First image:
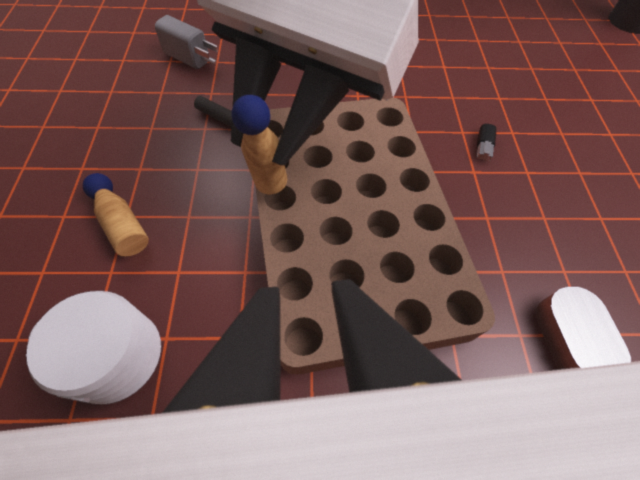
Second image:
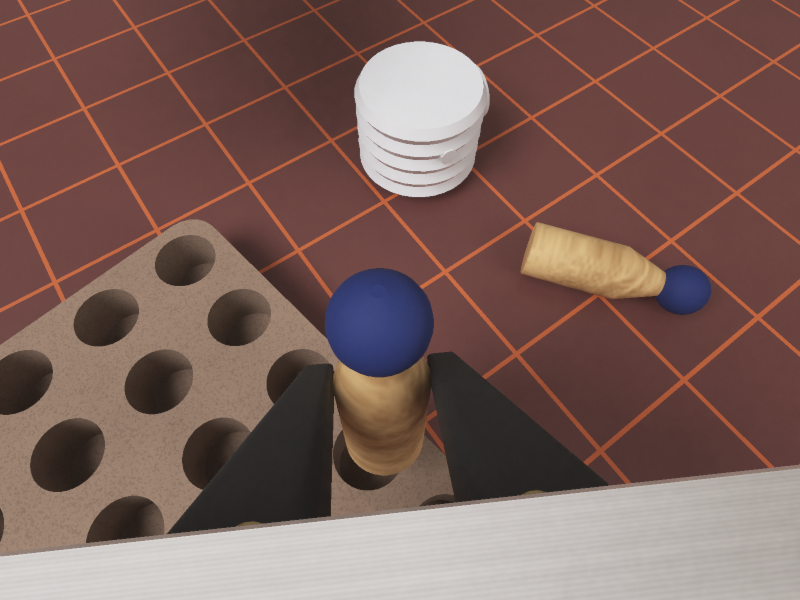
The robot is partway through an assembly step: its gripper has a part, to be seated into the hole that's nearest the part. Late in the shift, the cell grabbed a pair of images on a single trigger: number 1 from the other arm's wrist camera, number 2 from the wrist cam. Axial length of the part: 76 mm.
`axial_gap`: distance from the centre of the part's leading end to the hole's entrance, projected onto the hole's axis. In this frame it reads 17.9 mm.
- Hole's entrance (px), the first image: [280, 197]
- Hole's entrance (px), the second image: [368, 452]
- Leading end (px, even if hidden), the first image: [270, 180]

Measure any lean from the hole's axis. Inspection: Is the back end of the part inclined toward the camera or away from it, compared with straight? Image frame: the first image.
The back end is inclined 6° toward the camera.
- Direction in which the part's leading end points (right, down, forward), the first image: [0.04, 0.39, 0.92]
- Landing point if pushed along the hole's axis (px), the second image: [385, 446]

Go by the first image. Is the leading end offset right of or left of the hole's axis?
Left

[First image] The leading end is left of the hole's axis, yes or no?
Yes

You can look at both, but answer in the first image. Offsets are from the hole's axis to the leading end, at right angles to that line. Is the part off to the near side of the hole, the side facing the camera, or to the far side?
far

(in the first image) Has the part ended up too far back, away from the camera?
Yes

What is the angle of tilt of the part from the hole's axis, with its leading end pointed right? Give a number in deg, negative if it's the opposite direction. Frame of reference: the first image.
5

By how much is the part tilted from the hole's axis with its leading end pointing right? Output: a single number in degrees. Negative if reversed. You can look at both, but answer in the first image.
5
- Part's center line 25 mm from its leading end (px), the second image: [383, 404]
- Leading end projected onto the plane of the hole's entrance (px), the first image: [272, 195]
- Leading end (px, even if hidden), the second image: [384, 436]
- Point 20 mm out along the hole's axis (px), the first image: [278, 180]
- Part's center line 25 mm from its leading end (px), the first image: [264, 159]
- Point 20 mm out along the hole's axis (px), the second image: [365, 441]

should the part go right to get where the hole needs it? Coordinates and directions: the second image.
no

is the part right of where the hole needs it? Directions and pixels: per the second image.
yes
